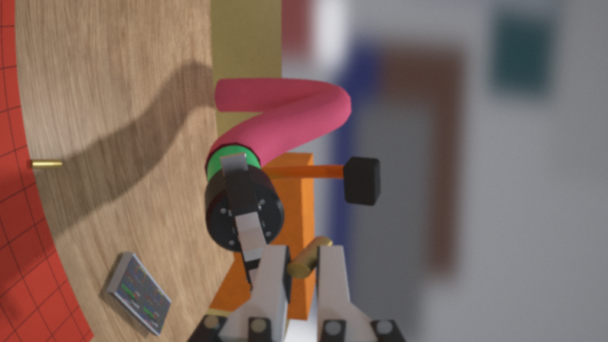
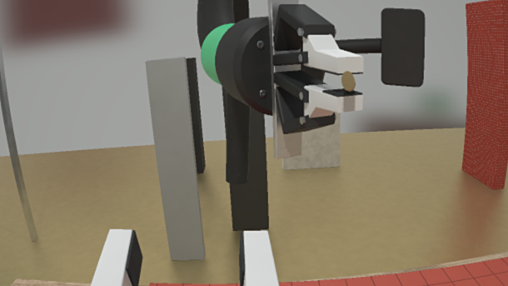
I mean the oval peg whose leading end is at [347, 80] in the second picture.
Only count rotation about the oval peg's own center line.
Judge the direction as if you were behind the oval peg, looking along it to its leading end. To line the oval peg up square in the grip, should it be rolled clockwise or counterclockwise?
counterclockwise
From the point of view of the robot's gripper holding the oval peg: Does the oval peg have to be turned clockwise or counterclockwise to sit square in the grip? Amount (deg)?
counterclockwise, 6°
